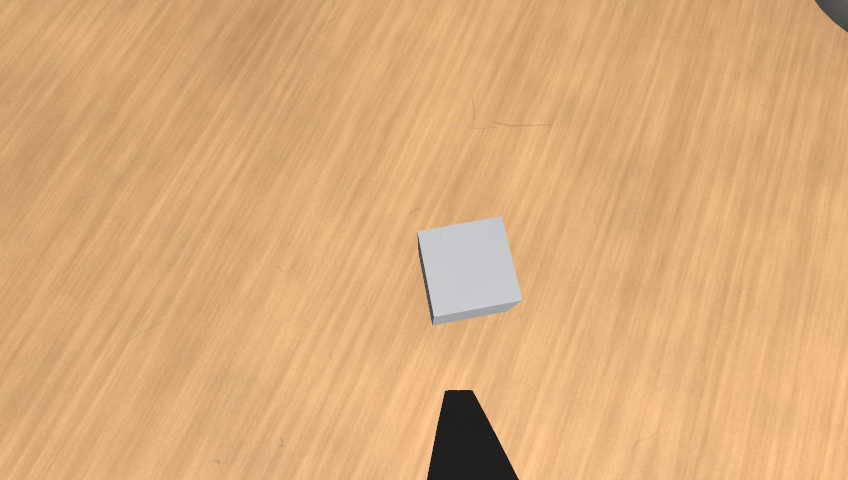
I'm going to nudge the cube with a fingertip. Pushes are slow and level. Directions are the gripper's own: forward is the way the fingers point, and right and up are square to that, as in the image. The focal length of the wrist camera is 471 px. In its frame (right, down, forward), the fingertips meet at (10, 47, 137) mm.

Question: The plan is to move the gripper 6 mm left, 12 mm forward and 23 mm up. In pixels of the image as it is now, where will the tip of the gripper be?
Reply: (434, 309)

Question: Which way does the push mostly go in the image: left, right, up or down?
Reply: up

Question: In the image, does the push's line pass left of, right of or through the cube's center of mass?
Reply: Left of it

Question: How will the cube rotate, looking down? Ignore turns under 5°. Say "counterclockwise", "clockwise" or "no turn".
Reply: clockwise

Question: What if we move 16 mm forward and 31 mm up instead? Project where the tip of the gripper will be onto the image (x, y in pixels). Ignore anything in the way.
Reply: (454, 281)

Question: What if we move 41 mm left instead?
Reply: (318, 401)

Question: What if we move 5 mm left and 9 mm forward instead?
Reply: (439, 383)
